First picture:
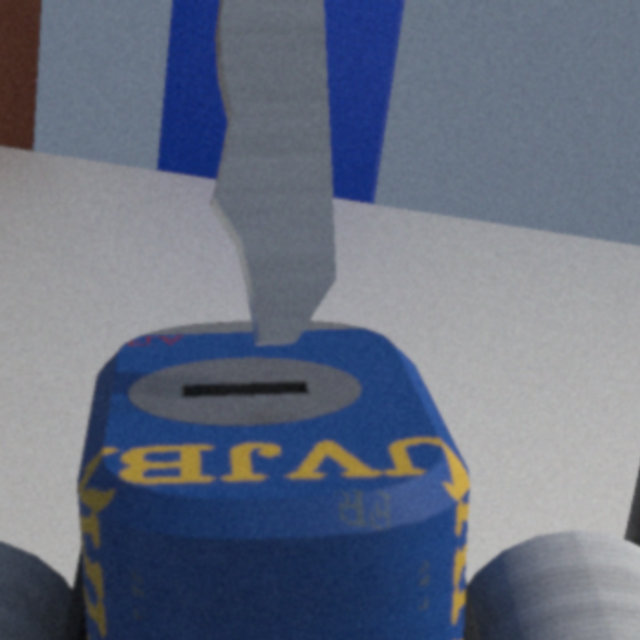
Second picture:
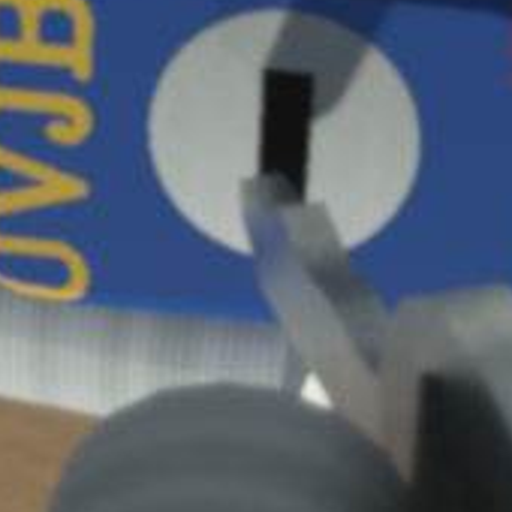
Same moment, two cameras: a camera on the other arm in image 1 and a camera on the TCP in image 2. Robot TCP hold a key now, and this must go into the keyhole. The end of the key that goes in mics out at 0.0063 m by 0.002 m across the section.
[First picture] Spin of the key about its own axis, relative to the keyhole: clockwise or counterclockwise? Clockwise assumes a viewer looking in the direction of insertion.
counterclockwise
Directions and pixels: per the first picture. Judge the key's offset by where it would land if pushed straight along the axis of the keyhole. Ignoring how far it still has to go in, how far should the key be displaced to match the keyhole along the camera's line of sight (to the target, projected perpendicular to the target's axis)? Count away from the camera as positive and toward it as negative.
+0.7 mm
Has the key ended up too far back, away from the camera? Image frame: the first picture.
No
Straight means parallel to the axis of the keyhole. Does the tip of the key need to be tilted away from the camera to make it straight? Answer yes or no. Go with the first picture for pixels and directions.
yes
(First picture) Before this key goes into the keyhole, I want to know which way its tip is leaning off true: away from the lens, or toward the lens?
Toward the lens
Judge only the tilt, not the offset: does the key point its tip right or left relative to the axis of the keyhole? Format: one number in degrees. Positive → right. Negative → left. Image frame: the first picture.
2
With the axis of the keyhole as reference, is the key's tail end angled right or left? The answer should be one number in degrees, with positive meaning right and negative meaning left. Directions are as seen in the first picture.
-2
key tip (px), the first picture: (275, 342)
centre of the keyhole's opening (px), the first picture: (244, 390)
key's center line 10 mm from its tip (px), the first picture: (265, 143)
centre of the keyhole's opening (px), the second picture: (284, 138)
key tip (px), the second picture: (261, 194)
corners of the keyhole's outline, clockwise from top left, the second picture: (262, 67), (315, 72), (306, 207), (255, 202)
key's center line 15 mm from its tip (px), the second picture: (359, 351)
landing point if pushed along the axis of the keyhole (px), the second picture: (265, 169)
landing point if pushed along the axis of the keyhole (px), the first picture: (276, 393)
